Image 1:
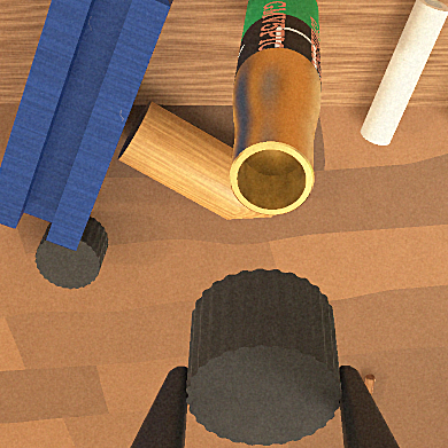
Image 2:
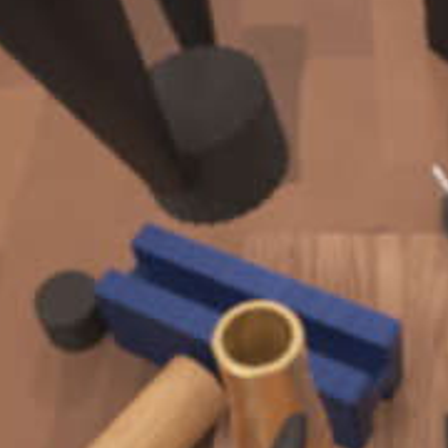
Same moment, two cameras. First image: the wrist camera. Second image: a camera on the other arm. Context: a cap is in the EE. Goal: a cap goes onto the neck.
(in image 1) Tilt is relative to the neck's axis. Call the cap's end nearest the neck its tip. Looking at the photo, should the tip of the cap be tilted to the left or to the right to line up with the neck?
To the right.

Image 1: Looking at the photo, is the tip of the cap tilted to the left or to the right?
To the left.

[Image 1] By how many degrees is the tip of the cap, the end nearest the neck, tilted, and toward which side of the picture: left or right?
3.3° to the left

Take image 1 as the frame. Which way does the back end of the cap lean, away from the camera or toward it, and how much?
Away from the camera, 6.6 degrees.

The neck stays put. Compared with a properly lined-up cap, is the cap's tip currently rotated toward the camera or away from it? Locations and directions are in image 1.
The tip is rotated 6.6° toward the camera.

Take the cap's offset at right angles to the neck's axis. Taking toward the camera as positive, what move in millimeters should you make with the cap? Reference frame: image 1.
-0.6 mm

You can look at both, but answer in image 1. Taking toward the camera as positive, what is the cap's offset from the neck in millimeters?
0.6 mm

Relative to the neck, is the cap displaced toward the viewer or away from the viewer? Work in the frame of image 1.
Toward the viewer
